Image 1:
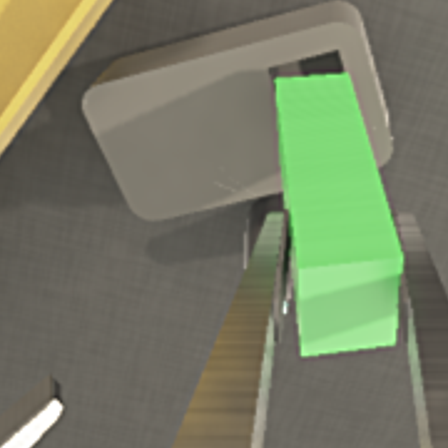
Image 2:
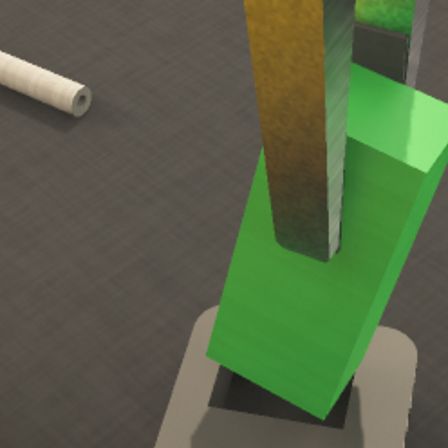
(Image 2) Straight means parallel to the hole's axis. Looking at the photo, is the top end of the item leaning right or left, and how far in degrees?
Right, 13°

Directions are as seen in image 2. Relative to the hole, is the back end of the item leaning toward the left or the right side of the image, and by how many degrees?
Toward the right side, 13 degrees

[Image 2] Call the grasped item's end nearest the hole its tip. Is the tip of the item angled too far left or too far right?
Too far left

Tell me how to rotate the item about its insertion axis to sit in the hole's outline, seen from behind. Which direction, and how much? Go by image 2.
Counterclockwise, 15 degrees

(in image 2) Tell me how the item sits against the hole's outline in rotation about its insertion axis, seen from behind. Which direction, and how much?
Clockwise, 15 degrees

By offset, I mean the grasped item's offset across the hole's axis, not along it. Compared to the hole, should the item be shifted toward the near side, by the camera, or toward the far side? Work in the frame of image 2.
Toward the far side, 1.0 mm.

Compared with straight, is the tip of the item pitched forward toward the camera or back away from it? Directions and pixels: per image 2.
The tip is pitched forward toward the camera.

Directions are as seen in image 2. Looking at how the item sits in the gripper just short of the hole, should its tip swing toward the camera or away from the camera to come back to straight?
Its tip should swing 3° away from the camera.

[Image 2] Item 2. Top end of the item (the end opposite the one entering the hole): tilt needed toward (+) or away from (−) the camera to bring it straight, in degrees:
3°
